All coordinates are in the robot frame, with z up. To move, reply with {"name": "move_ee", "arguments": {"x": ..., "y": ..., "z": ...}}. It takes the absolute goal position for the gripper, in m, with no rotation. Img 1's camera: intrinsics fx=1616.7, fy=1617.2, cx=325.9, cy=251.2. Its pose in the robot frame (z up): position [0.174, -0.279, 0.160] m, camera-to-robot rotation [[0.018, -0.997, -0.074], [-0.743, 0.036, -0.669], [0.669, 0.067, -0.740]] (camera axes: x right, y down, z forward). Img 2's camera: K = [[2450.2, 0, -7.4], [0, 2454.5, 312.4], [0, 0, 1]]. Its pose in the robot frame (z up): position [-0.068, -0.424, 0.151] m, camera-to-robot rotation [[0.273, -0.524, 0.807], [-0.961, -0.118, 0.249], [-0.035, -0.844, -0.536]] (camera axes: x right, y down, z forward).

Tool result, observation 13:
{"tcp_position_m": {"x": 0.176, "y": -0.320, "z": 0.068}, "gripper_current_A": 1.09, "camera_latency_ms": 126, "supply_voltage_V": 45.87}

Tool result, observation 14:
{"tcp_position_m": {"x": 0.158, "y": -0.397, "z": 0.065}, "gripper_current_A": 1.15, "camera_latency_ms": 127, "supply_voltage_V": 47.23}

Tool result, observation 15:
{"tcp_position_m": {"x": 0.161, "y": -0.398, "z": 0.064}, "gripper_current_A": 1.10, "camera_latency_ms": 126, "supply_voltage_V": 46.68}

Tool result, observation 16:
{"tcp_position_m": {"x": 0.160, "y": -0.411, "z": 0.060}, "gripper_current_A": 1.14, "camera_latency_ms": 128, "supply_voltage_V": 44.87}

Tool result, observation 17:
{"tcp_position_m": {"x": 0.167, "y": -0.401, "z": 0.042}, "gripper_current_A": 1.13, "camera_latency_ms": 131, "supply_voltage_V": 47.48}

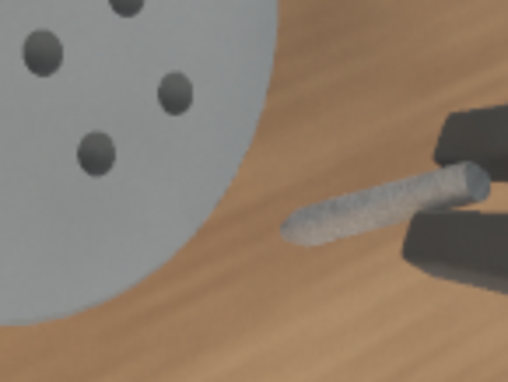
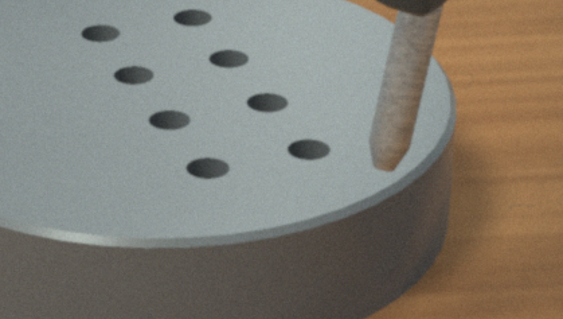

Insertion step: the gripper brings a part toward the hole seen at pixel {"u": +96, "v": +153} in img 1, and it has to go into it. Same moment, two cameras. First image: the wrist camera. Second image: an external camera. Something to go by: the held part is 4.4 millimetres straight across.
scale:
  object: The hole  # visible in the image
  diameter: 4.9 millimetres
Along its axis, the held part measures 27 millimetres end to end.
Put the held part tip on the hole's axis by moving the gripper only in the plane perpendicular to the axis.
{"name": "move_ee", "arguments": {"x": 0.175, "y": -0.380, "z": 0.042}}
